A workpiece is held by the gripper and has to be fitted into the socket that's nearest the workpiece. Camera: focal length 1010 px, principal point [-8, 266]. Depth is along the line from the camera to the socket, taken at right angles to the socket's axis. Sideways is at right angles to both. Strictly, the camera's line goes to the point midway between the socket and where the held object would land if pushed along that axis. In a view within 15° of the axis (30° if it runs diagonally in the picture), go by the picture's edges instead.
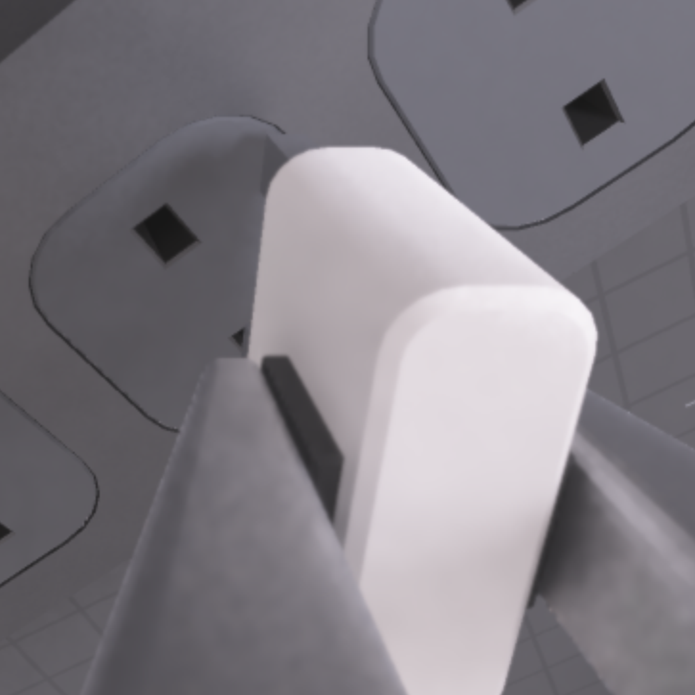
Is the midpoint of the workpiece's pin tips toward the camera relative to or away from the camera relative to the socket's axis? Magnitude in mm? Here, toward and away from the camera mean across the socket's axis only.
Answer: toward, 6.5 mm
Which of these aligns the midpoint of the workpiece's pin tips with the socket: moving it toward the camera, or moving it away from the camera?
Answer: away
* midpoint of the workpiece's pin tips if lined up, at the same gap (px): [235, 327]
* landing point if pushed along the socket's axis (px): [246, 224]
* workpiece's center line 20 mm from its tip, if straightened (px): [349, 374]
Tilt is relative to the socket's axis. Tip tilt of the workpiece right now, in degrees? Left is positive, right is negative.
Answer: -2°
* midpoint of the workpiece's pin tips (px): [269, 257]
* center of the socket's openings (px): [215, 292]
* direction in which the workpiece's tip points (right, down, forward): [0.00, -0.40, 0.91]
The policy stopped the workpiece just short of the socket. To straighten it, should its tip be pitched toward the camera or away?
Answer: Its tip should be pitched toward the camera.
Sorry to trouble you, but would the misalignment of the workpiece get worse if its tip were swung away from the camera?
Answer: Yes
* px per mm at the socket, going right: 8.5
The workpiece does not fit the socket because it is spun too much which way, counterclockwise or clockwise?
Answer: clockwise
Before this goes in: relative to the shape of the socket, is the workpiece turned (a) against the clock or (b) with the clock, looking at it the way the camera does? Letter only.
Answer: b
